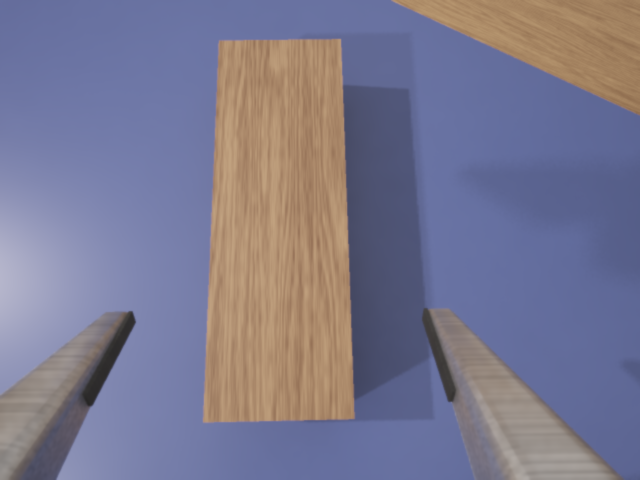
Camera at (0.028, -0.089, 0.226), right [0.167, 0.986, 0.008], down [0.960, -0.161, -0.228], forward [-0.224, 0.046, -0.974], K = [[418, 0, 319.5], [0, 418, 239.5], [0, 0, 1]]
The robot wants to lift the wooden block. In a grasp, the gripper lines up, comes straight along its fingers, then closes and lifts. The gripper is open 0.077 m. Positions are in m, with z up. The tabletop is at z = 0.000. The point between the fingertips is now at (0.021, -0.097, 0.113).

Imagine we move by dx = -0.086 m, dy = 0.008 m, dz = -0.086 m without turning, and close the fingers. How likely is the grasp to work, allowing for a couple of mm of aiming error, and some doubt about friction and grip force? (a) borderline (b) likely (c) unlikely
b
